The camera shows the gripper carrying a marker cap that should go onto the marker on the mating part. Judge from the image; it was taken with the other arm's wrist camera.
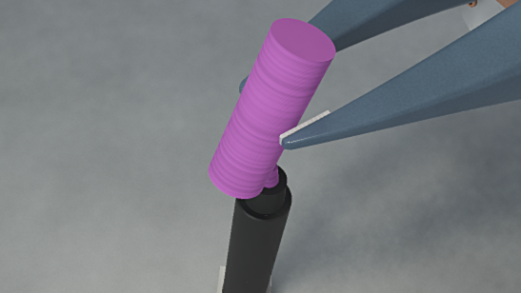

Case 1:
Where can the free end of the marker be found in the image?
[270, 165]
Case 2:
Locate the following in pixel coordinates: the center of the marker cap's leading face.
[235, 177]
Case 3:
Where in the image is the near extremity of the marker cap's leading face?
[233, 197]
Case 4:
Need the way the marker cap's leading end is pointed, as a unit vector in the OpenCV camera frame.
[-0.35, 0.67, 0.65]
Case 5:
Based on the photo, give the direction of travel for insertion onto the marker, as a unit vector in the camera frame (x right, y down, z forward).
[-0.10, 0.53, 0.84]
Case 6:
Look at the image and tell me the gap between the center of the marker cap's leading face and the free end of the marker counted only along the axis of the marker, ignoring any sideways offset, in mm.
6.8 mm
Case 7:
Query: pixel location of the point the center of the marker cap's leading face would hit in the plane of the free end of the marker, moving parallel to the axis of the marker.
[234, 187]
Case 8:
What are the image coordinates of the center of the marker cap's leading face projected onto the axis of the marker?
[273, 155]
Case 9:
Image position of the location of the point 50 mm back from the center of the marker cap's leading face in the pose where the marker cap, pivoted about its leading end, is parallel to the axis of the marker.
[249, 80]
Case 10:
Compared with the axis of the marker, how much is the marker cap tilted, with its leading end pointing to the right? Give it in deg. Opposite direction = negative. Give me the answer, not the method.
-13
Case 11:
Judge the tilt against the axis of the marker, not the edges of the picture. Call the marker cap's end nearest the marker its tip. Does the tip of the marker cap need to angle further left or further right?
Further right
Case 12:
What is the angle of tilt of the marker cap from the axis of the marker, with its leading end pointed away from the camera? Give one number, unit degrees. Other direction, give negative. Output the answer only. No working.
-15
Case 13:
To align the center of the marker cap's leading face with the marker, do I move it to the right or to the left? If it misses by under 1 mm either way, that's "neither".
right
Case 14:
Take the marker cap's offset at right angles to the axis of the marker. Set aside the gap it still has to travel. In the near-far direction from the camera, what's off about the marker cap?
It's too near the camera.
